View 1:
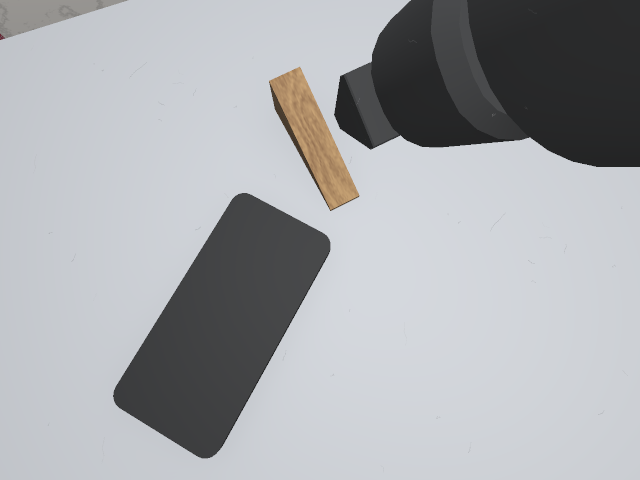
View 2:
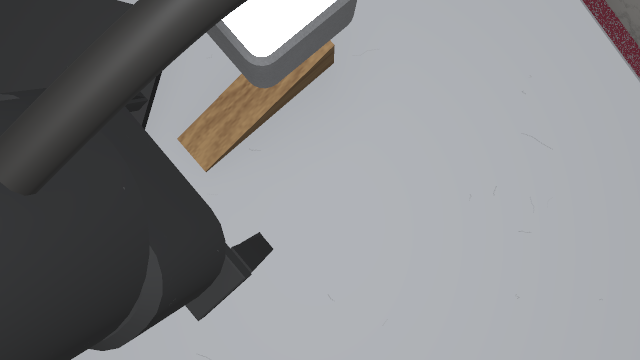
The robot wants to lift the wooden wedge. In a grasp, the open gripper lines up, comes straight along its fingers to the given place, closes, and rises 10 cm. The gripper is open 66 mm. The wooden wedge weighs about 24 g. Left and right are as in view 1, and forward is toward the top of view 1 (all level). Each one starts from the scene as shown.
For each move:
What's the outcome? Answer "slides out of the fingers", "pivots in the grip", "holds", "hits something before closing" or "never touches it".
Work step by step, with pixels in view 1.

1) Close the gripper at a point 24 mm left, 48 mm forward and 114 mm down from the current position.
Open fingertips: (307, 134) and (389, 96)
Their height above the table: 10 mm
Way in: a finger hits the wooden wedge at (310, 138).
Answer: hits something before closing

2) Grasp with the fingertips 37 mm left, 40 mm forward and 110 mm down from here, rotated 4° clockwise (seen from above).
Open fingertips: (287, 139) and (374, 105)
Their height above the table: 14 mm
Way in: clear.
The fingers overlap it by 9 mm from their tips.
Width at the pads: 23 mm
Once gripped, the pads press on it head-on.
Weight: about 24 g
Center of mass: (307, 129)
The pads can hold that.
Answer: holds

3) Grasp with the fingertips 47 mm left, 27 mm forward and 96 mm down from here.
Open fingertips: (271, 150) and (360, 109)
Their height above the table: 28 mm
Way in: clear.
Between the pads: nothing. They close 7 mm short of it.
Answer: never touches it

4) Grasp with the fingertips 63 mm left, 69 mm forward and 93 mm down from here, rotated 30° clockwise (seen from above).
Open fingertips: (243, 69) and (340, 73)
Their height above the table: 31 mm
Way in: clear.
The fingers overlap it by 7 mm from their tips.
They meet a corner or a slope.
That's too steep for friction to hold.
Answer: slides out of the fingers

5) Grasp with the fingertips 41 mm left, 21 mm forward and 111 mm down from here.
Open fingertips: (282, 168) and (367, 127)
Their height above the table: 14 mm
Way in: clear.
The fingers overlap it by 4 mm from their tips.
Width at the pads: 22 mm
Once gripped, the pads press on it head-on.
Weight: about 24 g
Center of mass: (307, 129)
The pads can hold that.
Answer: holds
